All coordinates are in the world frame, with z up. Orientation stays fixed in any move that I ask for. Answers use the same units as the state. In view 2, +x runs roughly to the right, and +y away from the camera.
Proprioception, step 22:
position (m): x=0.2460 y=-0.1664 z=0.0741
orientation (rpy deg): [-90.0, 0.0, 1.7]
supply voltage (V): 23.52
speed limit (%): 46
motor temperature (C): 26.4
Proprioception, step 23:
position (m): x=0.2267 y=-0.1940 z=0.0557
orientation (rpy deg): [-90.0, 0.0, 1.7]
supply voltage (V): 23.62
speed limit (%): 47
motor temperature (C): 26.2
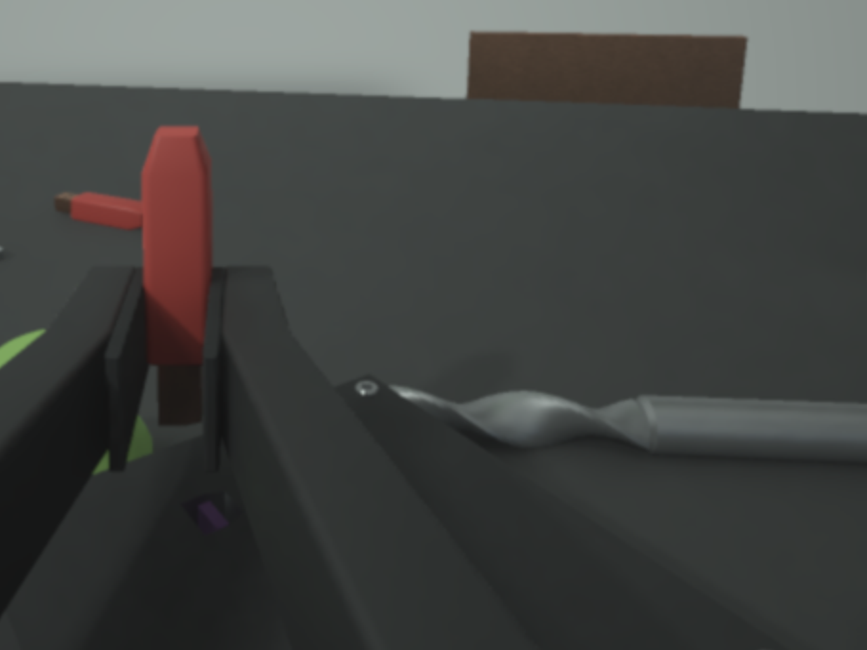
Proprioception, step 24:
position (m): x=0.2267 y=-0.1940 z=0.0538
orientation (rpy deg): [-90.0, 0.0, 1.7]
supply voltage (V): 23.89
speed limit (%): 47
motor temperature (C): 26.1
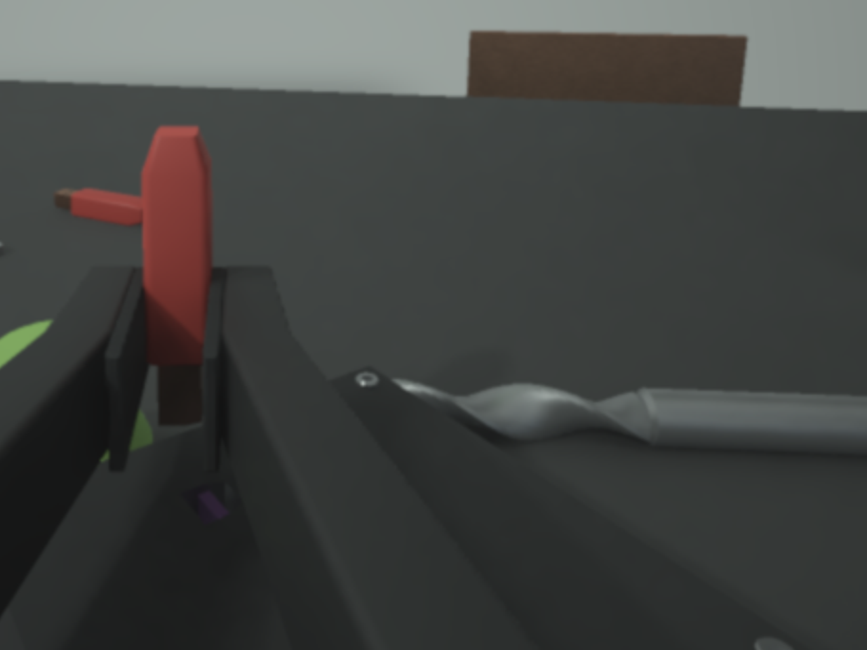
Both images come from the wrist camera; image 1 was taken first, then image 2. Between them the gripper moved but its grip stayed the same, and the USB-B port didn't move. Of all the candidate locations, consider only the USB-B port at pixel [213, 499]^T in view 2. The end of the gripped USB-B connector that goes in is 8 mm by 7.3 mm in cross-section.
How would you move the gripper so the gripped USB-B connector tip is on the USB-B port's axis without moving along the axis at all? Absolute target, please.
x=0.2329 y=-0.2055 z=0.0538
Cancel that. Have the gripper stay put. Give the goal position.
x=0.2267 y=-0.1940 z=0.0538
